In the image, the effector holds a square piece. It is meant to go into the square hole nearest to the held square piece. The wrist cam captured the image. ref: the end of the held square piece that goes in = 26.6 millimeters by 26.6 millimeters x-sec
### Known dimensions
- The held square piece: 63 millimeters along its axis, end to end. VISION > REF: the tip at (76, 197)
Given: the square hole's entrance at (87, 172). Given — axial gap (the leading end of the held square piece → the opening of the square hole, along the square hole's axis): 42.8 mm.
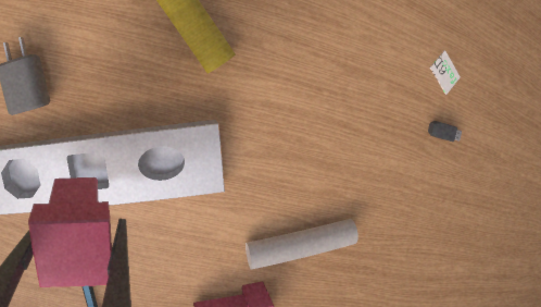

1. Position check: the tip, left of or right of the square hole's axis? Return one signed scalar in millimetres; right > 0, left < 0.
1
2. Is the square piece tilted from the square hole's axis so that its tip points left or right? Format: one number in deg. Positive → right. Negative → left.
-9.6
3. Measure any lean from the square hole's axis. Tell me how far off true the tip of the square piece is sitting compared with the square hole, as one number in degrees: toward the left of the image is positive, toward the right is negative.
9.6°
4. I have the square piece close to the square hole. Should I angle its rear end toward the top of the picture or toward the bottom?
Top
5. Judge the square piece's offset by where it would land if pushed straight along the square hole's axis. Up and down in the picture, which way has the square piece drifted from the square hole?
Down
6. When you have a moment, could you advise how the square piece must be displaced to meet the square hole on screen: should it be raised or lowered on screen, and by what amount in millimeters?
Raised, 4 mm
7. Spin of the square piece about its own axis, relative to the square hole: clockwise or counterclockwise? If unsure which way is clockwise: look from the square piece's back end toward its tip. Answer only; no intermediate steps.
clockwise
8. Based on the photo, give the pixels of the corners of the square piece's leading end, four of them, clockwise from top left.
(53, 178), (97, 177), (99, 216), (57, 217)
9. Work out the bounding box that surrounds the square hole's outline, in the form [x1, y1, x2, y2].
[66, 151, 109, 192]
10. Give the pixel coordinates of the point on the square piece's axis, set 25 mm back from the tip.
(75, 217)
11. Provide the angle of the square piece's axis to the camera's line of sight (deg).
25.5 degrees
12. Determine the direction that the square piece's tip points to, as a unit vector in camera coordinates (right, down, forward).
[-0.23, -0.28, 0.93]
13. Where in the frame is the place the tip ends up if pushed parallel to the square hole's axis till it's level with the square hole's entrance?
(89, 176)
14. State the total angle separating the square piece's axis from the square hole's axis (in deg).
10.9 degrees
